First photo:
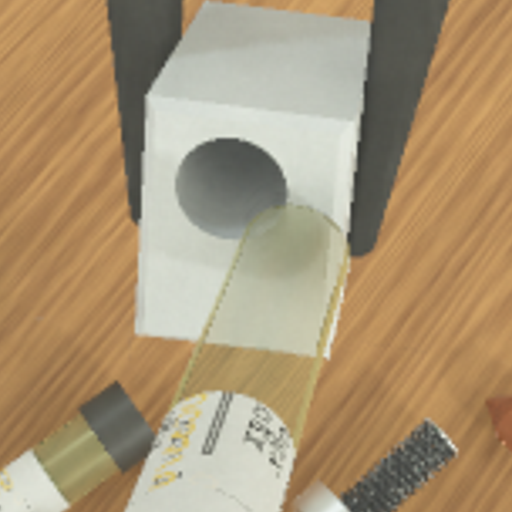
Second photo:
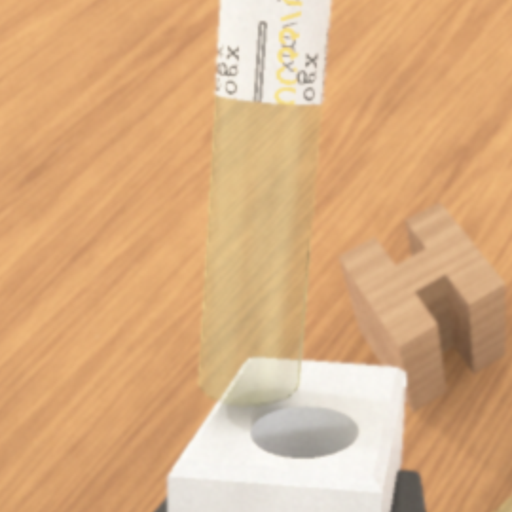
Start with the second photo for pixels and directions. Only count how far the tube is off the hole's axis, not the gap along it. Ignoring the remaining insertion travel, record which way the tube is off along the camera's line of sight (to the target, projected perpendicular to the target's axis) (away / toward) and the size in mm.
Away, 8.5 mm
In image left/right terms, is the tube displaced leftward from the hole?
Yes
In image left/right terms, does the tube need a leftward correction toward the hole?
No
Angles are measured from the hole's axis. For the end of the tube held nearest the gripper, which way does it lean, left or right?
right
